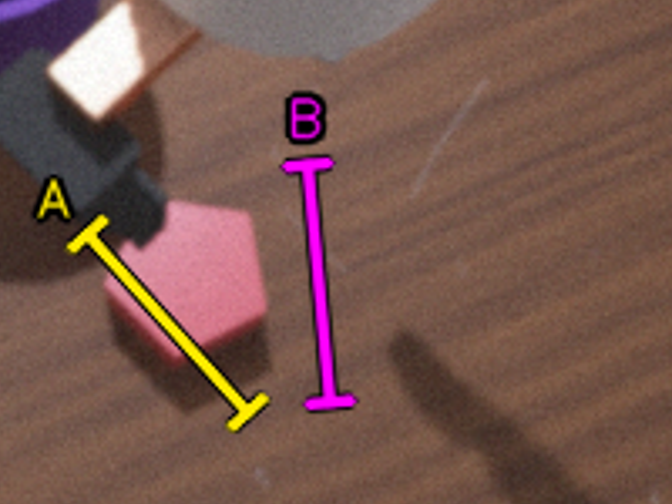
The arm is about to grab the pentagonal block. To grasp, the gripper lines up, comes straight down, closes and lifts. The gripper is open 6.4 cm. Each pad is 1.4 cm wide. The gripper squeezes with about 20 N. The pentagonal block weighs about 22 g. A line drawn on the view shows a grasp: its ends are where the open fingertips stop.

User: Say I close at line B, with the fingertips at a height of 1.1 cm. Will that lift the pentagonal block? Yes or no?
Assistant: No
